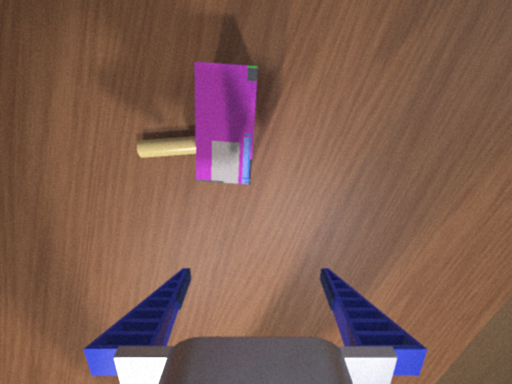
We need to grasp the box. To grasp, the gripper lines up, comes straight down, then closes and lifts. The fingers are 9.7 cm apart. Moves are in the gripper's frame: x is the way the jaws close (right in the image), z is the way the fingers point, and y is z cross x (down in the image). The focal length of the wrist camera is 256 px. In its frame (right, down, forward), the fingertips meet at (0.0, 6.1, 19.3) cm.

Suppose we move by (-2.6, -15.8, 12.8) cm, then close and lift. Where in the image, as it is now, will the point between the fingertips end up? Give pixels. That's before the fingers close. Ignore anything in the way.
(229, 63)

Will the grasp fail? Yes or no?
Yes
